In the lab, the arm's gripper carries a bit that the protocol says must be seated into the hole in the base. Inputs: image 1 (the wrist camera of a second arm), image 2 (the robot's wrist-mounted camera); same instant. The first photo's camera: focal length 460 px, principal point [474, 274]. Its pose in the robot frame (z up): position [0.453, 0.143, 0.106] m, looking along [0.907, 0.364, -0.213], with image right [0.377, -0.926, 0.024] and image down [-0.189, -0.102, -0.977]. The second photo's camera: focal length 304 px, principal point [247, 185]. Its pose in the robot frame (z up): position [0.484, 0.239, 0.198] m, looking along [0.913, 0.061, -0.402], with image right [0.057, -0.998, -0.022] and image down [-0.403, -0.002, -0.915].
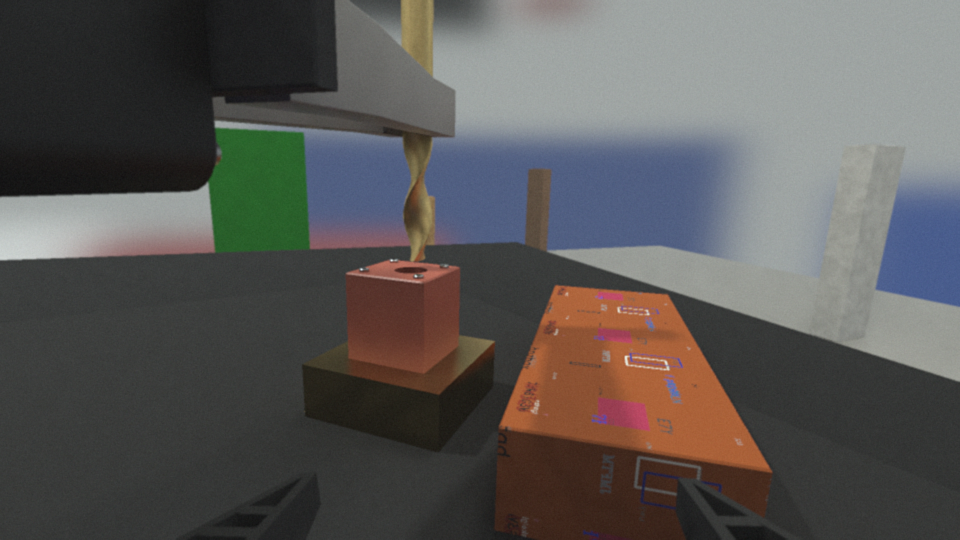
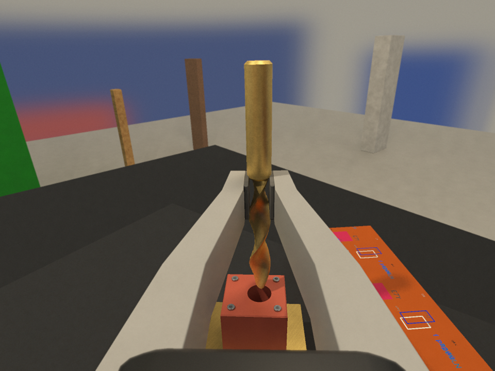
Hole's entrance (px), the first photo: [410, 270]
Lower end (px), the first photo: [417, 259]
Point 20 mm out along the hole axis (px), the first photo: [410, 224]
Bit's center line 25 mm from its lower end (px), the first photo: [417, 203]
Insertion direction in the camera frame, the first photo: [-0.02, 0.98, 0.21]
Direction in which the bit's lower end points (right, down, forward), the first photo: [-0.02, 0.98, 0.21]
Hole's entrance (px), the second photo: [259, 293]
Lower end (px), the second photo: [259, 281]
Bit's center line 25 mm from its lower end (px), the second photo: [259, 248]
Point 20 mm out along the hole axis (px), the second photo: [259, 266]
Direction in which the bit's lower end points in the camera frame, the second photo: [0.02, 0.92, 0.40]
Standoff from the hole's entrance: 4.1 mm
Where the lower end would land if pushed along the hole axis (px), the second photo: [259, 286]
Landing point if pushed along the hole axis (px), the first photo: [417, 267]

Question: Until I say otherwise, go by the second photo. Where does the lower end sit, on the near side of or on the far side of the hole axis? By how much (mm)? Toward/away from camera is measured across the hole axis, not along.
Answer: 5.7 mm to the far side

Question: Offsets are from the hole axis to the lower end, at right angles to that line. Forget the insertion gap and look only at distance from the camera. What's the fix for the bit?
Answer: Move it toward the camera.
